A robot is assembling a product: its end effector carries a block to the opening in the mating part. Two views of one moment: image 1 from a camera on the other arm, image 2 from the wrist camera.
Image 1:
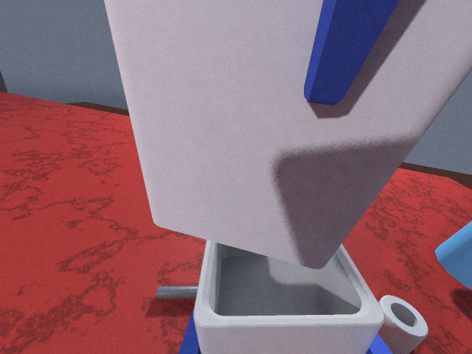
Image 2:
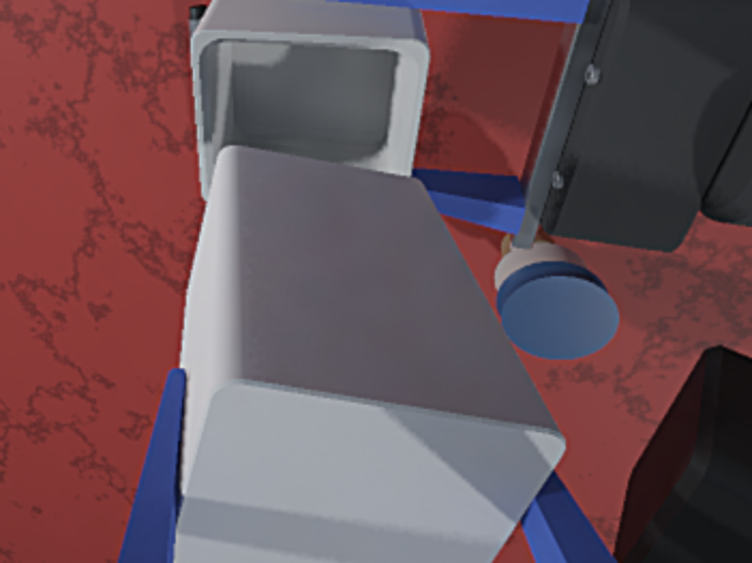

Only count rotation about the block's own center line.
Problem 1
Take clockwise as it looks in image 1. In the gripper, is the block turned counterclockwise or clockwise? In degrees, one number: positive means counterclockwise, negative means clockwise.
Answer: -13
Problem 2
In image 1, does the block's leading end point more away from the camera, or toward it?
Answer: away
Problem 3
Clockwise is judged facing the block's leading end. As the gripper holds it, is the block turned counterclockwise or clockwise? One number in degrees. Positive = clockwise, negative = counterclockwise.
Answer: -13
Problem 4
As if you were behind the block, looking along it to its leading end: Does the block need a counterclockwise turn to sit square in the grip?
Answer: yes
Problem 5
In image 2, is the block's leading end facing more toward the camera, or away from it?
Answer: away
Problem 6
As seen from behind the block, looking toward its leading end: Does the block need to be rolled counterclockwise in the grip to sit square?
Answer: yes
